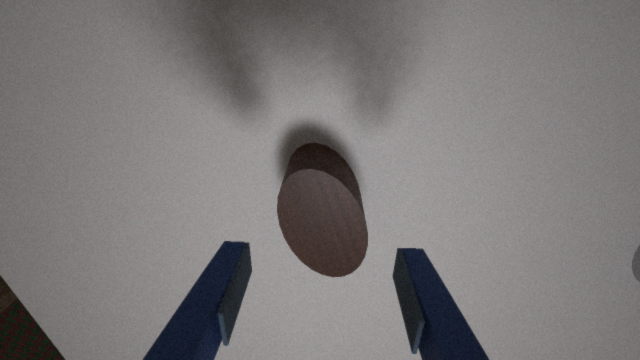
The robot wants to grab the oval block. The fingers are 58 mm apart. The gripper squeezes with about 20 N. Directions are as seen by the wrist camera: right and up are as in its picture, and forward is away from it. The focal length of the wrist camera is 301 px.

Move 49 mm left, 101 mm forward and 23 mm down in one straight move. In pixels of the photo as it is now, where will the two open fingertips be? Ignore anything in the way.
(216, 253) and (294, 256)

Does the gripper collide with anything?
Yes.
